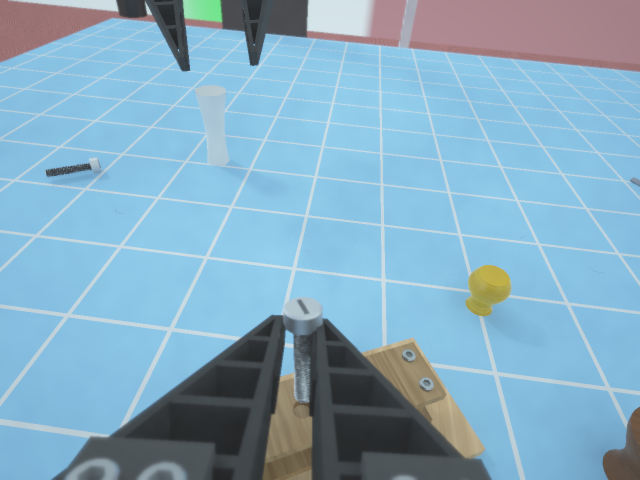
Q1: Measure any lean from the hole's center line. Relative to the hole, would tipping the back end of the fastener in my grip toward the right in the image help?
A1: Yes
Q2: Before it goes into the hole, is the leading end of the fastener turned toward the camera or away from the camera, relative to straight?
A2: toward
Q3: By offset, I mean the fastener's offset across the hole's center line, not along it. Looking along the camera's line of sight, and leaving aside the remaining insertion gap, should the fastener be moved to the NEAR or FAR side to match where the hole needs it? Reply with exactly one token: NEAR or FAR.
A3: FAR
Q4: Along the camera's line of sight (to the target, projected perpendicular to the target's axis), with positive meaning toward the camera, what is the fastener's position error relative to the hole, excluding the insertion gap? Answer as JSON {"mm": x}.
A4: {"mm": 1.6}
